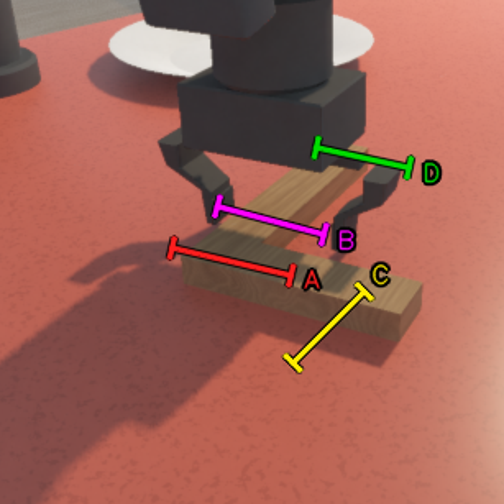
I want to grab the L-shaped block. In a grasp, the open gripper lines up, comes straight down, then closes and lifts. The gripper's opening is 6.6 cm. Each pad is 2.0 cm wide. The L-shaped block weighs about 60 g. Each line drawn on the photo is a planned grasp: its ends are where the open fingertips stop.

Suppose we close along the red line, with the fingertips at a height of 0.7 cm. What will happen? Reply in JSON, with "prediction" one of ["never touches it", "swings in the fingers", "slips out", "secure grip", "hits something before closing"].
{"prediction": "hits something before closing"}
